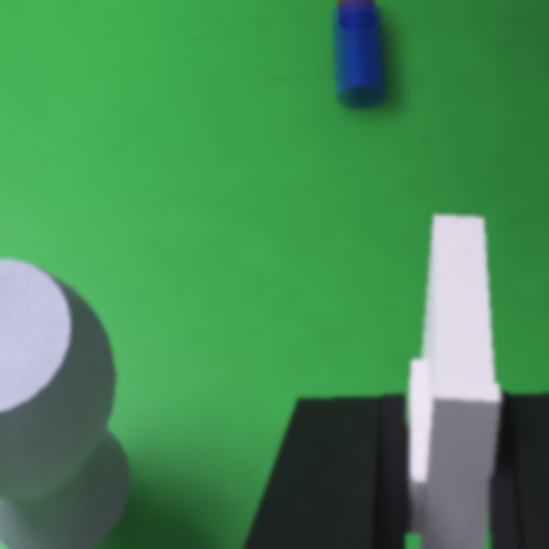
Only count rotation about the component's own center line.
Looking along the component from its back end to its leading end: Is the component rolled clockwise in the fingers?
yes
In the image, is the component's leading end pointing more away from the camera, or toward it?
away
